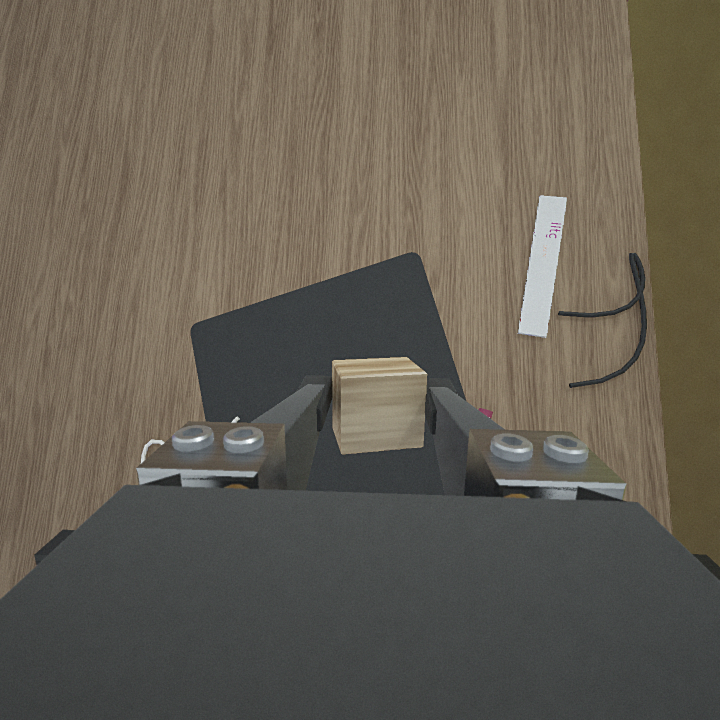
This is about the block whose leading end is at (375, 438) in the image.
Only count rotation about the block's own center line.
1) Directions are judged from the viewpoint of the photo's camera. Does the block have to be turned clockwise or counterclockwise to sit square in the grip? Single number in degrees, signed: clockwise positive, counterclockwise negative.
+14.2
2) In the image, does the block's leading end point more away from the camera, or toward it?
away
